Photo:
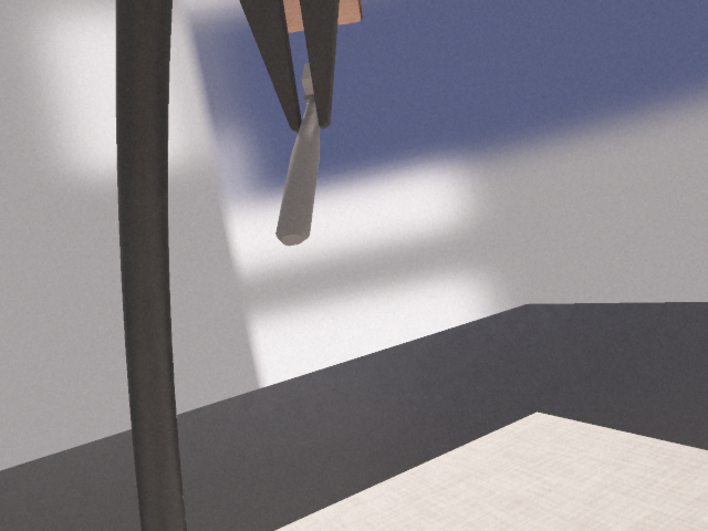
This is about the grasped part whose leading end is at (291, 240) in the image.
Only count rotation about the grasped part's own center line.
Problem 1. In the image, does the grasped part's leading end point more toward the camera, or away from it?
toward
